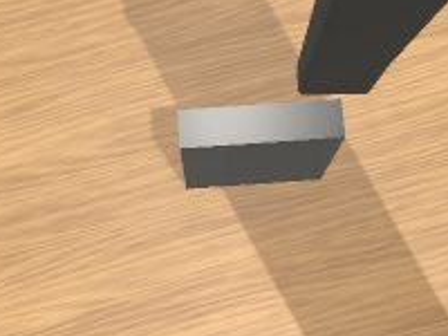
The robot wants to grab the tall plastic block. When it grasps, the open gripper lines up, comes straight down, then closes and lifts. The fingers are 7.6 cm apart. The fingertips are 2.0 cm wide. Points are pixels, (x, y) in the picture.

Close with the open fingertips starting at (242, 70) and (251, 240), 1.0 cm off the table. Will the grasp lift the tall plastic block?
Yes.
